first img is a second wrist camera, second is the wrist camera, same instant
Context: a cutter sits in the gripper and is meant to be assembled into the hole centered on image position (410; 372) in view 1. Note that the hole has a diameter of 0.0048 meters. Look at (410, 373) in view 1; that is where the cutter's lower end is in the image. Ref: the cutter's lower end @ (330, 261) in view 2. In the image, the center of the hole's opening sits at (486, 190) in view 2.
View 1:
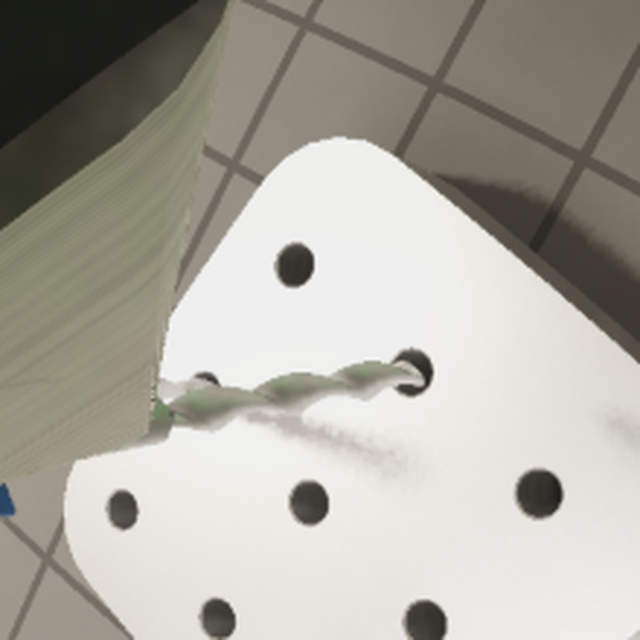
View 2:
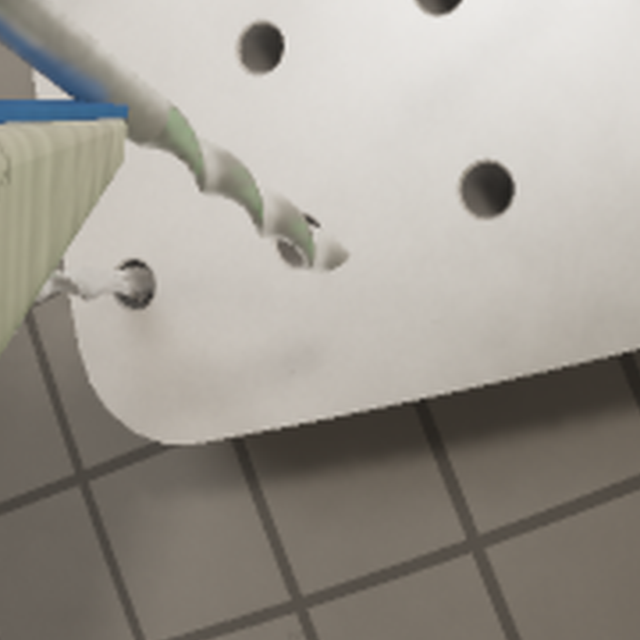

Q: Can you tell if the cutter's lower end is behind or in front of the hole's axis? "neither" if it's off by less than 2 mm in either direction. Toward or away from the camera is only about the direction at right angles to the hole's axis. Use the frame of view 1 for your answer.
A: in front

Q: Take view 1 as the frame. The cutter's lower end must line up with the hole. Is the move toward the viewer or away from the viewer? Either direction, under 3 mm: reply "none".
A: away

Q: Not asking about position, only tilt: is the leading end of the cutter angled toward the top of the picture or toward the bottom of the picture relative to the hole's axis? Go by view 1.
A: up

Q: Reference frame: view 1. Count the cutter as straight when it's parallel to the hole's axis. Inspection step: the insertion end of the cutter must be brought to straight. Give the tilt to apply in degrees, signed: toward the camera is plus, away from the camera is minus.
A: -14°

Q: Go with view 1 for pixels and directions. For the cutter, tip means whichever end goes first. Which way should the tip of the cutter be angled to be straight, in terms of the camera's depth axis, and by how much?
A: Away from the camera, 14°
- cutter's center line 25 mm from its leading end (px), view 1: (184, 414)
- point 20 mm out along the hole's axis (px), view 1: (316, 363)
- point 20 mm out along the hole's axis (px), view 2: (393, 175)
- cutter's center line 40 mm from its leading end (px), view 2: (22, 19)
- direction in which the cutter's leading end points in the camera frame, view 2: [0.35, 0.43, 0.83]
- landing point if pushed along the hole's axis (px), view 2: (424, 262)
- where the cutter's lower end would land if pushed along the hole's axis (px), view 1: (486, 381)
